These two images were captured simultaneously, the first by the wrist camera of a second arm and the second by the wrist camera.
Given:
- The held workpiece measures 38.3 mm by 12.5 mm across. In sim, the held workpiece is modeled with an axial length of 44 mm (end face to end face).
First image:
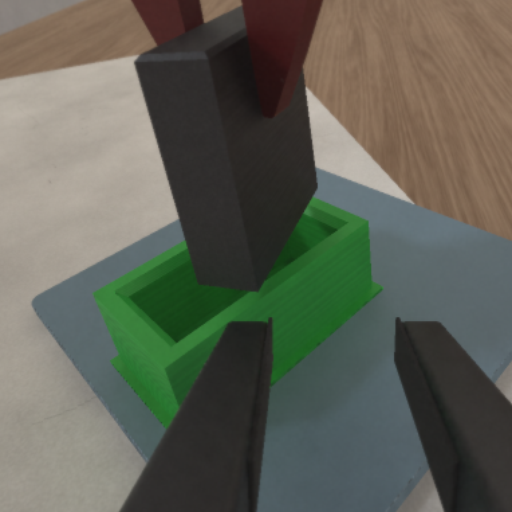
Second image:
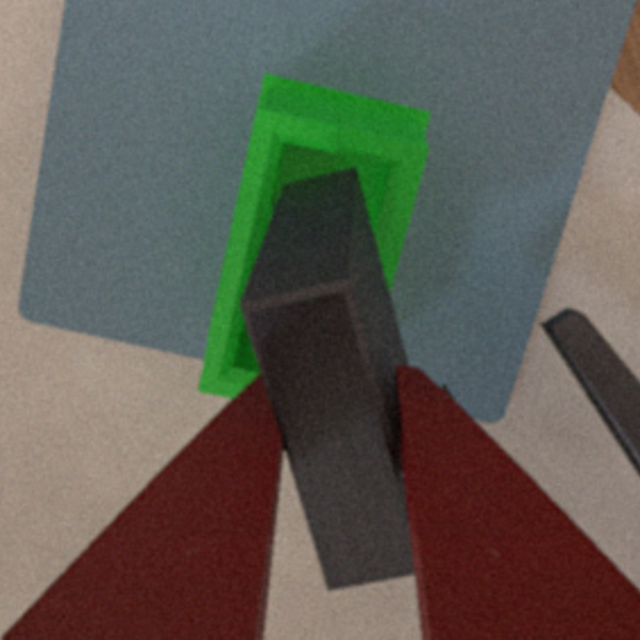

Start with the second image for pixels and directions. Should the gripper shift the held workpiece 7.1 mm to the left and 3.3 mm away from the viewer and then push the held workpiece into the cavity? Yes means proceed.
No. Turn the held workpiece 28° clockwise, as seen from its rear end. Then make that move, and slide it straight in.
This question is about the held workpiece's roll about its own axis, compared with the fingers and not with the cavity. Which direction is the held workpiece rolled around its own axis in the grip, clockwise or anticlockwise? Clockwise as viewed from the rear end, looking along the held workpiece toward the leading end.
Anticlockwise
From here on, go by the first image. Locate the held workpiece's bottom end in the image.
(266, 233)
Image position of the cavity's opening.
(237, 255)
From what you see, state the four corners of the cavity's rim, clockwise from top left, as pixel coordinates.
(125, 290), (281, 197), (337, 223), (174, 336)
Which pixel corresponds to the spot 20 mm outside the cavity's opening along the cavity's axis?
(220, 179)
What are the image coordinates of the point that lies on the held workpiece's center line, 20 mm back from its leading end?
(250, 149)
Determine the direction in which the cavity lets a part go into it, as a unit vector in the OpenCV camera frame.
[0.11, 0.85, 0.51]
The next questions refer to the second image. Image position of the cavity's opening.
(308, 274)
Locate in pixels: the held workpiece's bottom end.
(348, 277)
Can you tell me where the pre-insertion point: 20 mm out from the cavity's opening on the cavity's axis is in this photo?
(300, 332)
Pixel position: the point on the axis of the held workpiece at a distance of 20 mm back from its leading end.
(344, 336)
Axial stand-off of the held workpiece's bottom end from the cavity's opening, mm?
6.5 mm
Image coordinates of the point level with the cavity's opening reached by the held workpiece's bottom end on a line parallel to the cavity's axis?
(349, 261)
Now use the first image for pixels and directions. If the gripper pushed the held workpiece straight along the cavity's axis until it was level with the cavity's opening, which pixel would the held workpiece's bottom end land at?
(270, 256)
